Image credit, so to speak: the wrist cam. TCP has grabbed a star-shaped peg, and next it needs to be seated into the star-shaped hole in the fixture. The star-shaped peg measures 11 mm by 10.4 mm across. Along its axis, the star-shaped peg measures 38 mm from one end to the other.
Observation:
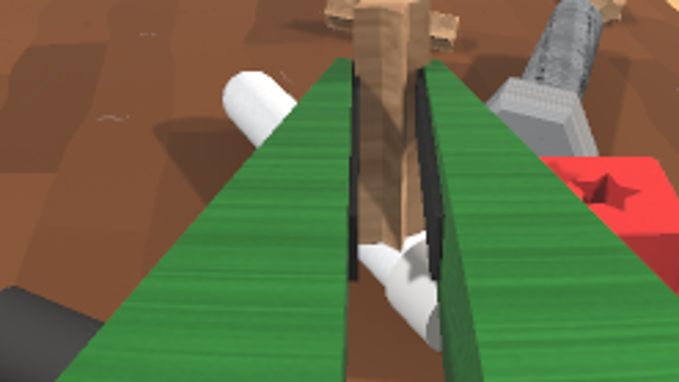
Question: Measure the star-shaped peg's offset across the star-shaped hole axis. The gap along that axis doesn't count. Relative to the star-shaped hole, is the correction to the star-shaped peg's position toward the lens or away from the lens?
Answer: Away from the lens
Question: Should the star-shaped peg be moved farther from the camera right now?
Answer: Yes
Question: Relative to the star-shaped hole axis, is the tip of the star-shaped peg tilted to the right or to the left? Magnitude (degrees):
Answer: Right, 1°
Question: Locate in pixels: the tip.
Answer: [388, 233]
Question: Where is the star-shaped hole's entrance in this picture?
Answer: [605, 192]
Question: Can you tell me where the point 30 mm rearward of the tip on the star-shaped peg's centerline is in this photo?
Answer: [388, 54]
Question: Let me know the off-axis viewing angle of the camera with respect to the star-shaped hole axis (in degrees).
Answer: 59°
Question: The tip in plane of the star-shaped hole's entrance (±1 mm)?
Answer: Yes
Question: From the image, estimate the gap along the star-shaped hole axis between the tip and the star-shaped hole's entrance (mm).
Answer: 0.3 mm
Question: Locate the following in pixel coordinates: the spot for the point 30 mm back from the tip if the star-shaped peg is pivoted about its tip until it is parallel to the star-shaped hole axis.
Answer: [392, 52]
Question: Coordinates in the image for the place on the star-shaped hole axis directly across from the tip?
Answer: [605, 190]
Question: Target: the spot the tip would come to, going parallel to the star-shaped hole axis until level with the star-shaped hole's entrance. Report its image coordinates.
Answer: [388, 234]
